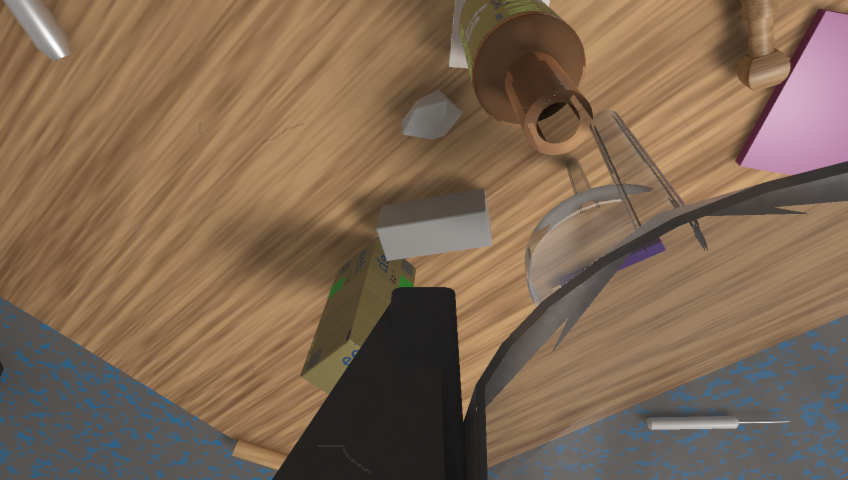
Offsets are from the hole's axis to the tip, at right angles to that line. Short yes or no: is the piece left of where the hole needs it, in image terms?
No
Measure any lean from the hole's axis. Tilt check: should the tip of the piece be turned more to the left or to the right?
left
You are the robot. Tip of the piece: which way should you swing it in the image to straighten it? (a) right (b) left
b
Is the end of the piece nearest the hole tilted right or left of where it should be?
right
